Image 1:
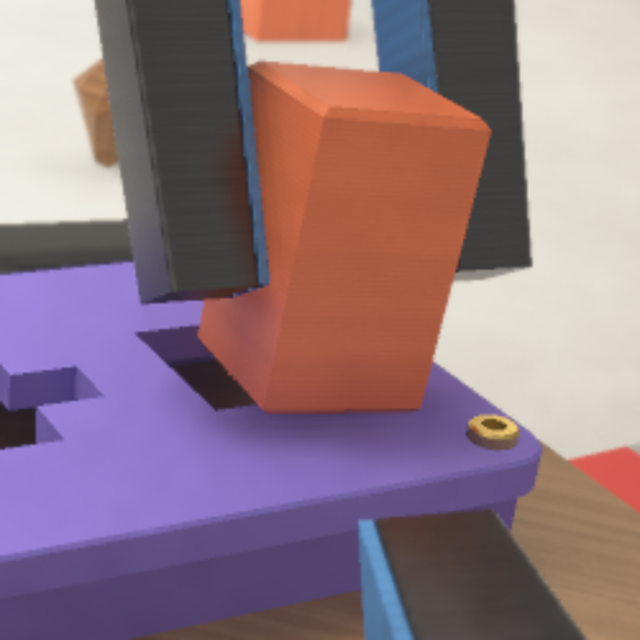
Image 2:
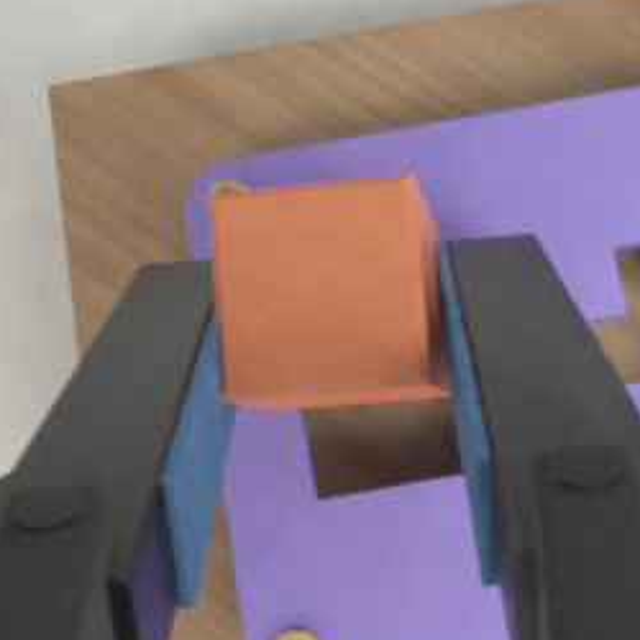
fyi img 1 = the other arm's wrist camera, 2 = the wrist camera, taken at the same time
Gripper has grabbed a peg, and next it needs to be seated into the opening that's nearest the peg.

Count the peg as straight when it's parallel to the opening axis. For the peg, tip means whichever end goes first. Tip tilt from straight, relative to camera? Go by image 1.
3.0° toward the camera.

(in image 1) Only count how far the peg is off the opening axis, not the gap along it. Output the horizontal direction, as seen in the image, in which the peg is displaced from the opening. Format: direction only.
right

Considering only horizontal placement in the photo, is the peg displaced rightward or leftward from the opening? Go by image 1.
It's displaced rightward.

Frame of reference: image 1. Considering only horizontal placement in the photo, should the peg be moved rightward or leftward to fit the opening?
It should be moved leftward.

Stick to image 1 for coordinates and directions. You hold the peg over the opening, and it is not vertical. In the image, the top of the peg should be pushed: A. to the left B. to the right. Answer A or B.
A

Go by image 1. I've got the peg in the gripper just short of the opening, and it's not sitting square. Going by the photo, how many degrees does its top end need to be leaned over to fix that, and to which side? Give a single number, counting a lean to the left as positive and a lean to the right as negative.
4.8°

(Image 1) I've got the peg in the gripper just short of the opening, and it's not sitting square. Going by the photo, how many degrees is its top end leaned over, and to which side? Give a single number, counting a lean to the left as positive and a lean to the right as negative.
-4.8°

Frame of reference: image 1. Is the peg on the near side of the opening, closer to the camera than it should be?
Yes

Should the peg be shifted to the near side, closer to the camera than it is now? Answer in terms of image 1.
No

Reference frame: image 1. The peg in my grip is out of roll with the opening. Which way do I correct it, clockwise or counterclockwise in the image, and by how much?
Counterclockwise, by 5.5°.
